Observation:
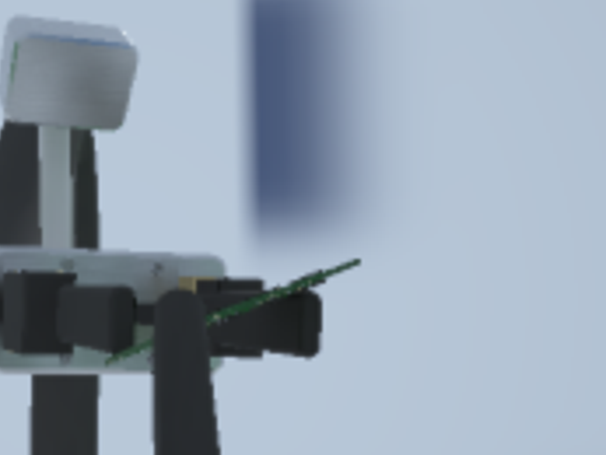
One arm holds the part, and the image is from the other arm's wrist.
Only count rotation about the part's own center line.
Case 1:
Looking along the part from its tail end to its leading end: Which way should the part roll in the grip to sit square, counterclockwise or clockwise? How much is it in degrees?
21.1° counterclockwise
